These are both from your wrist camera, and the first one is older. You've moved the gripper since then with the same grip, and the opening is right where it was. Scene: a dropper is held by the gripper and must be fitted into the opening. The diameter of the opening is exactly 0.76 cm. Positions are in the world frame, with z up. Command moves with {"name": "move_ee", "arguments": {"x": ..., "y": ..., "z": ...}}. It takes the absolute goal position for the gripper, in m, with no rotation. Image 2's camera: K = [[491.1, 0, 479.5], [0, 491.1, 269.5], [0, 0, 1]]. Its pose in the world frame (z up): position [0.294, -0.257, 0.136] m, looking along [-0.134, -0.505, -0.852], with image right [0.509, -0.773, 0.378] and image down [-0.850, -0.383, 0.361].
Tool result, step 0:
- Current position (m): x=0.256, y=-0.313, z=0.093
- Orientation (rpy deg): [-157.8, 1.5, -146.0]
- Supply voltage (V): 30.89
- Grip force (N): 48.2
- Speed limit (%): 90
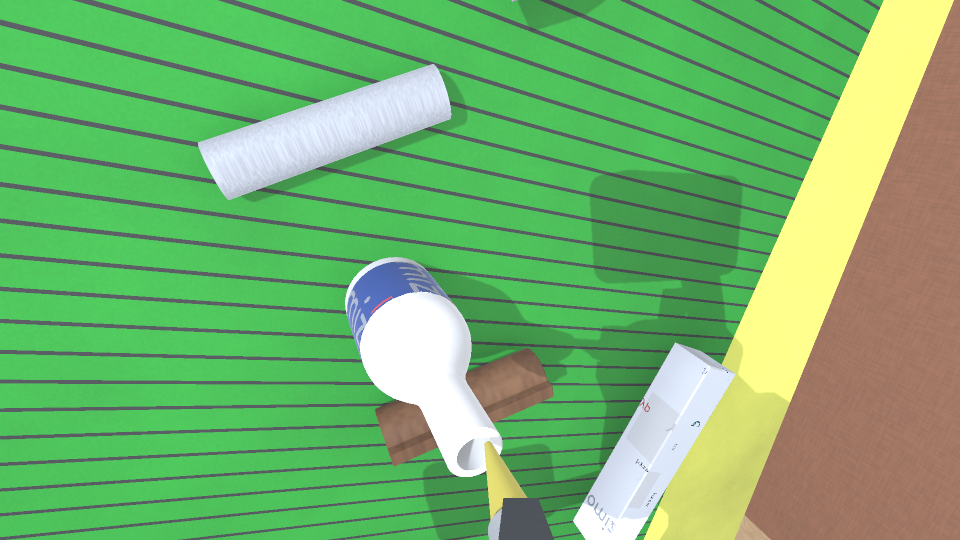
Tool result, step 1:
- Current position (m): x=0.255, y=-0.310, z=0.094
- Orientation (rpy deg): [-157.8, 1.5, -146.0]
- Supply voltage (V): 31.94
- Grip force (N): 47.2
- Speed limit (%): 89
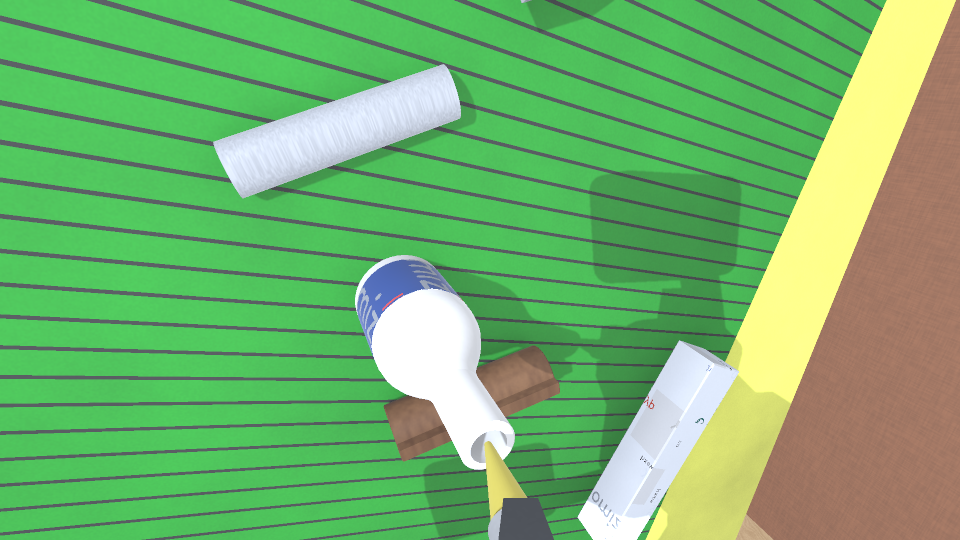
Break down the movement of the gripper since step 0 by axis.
x=-0.001, y=0.003, z=0.001

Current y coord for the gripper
-0.310

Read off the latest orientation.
[-157.8, 1.5, -146.0]
